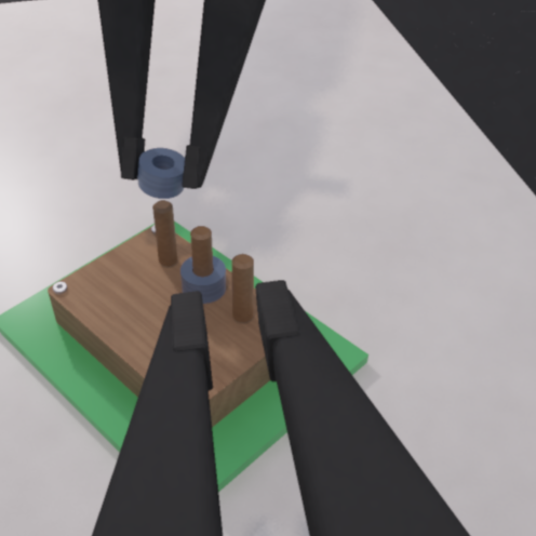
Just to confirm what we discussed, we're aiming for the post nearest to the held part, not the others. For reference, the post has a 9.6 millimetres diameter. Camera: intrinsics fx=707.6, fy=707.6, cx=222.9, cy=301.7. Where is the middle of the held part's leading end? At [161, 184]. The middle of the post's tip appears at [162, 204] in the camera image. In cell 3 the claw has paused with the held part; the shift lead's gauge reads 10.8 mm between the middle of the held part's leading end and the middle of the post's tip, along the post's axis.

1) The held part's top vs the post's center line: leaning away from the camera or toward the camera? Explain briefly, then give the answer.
If it were straight, the held part would be seen about 54° from end-on
It's seen about 51° from end-on
Its top leans 54 - 51 = 3° toward the camera, so its leading end points away from the camera
Answer: toward
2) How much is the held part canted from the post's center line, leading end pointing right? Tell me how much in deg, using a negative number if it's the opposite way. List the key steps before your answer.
Leading end at [161, 184]
10 mm back along its center line: [162, 166]
If it were straight, that would be at [159, 165]
The difference has a component of 3.6 px right
At about 2.27 px/mm, that's 3.6 / 2.27 = 1.6 mm
Its top leans asin(1.6 / 10) = 9° that way, so its leading end points left
Answer: -9
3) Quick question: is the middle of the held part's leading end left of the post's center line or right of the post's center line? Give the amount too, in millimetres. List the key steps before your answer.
Leading end at [161, 184], post at [162, 204]
Gap along the axis ≈ 10.8 mm
Pushed straight on, it lands at [163, 203]
Its miss has a component of 0.7 px right
Scale that way ≈ 2.16 px/mm
Offset = 0.7 / 2.16 = 0.3 mm
Answer: 0.3 mm right
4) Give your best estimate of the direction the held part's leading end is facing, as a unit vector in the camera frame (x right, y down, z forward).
[-0.15, 0.66, 0.74]
